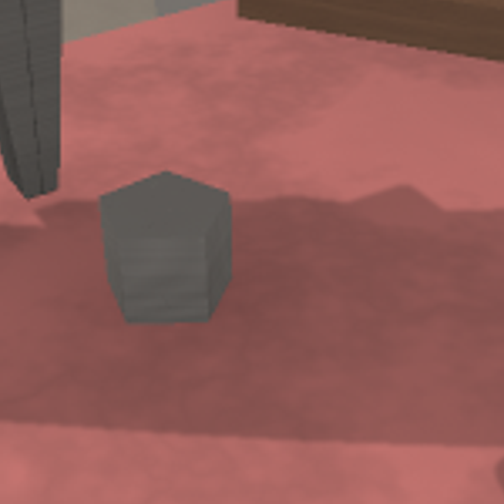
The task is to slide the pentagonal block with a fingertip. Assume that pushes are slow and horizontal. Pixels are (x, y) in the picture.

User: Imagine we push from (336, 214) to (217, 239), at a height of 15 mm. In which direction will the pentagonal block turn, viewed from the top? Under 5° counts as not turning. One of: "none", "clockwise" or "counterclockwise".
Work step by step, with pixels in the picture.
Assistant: In the picture, it goes mostly left.
The center of mass is at (166, 249).
The push's line passes through the center of mass.
Pushing left, through the center of mass, slides it with almost no turn.
Answer: none
